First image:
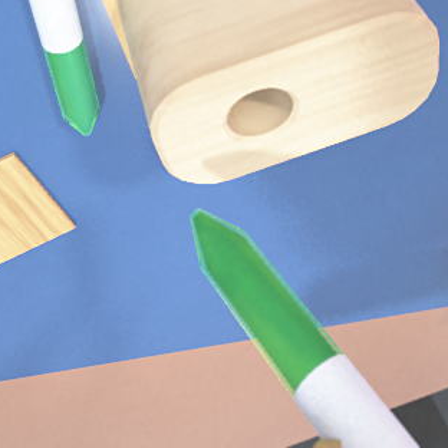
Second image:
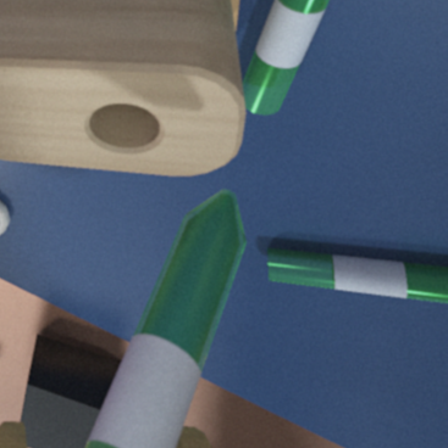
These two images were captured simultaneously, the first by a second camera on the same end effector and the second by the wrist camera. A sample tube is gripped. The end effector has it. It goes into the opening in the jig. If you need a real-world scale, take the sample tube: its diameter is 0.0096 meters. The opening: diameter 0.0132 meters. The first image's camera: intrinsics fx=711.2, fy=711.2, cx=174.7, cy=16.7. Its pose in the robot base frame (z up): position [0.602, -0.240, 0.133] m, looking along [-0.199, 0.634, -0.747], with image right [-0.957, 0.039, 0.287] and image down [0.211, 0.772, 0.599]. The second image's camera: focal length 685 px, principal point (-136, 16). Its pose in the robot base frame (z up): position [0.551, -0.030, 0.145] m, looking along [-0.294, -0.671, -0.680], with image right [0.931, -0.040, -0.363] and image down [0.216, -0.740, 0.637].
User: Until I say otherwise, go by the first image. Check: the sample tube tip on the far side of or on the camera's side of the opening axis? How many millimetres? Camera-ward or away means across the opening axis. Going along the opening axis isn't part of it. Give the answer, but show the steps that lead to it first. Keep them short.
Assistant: The first image: tip at (195, 213), opening at (261, 116)
The second image: tip at (228, 194), opening at (123, 129)
Let g be the gap along the axis, d the offset away from the first image's camera, and s the offset to the right in the first image
s ≈ -17.2 mm
In the first image it looks 11.1 mm out along the axis: 0.78 g + 0.62 d + 0.05 s = 11.1
In the second image it looks 9.5 mm out along the axis: 0.75 g - 0.66 d + 0.03 s = 9.5
Solving: g = 14.4 mm, d = 1.2 mm
Final answer: Far side, 1.2 mm
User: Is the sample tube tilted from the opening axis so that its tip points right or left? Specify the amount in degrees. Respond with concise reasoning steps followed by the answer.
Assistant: Tip at (195, 213)
30 mm back along its center line: (306, 359)
If it were straight, that would be at (246, 387)
The difference has a component of 65.0 px right
At about 6.92 px/mm, that's 65.0 / 6.92 = 9.4 mm
Its back end leans asin(9.4 / 30) = 18° that way, so its tip points left
Final answer: Left, 18°
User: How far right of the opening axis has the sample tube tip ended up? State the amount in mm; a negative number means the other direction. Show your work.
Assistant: Tip at (195, 213), opening at (261, 116)
Gap along the axis ≈ 14.4 mm
Pushed straight in, it lands at (177, 150)
Its miss has a component of 91.1 px left
Scale that way ≈ 5.29 px/mm
Offset = 91.1 / 5.29 = 17.2 mm
Final answer: -17.2
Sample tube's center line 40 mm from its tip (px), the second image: (148, 400)
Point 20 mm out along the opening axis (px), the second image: (120, 214)
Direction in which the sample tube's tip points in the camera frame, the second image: [0.59, -0.56, 0.58]
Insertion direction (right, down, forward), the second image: [0.30, -0.64, 0.71]
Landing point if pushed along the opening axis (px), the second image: (222, 131)
